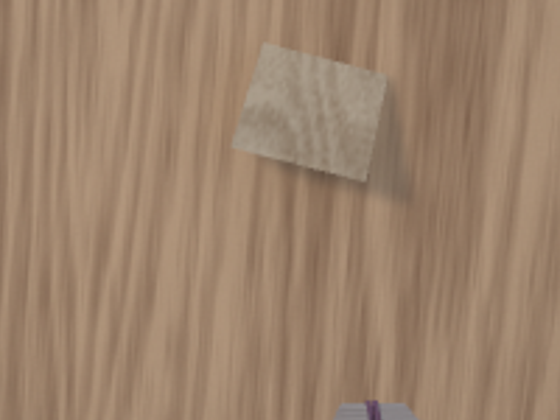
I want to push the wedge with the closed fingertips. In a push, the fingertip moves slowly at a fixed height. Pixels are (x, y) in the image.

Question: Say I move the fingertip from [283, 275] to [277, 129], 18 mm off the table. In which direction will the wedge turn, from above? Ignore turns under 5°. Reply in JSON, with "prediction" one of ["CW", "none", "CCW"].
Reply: {"prediction": "CW"}
